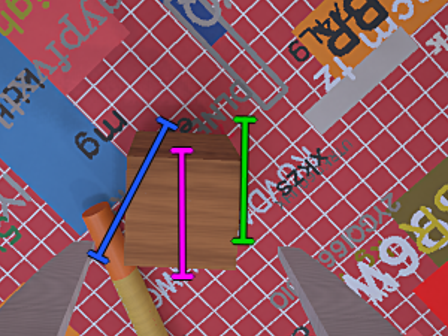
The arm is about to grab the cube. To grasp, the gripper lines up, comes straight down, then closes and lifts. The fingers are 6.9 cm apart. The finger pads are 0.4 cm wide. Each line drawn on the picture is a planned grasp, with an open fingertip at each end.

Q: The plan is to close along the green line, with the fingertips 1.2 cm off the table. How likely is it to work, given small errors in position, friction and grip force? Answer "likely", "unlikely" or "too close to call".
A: unlikely
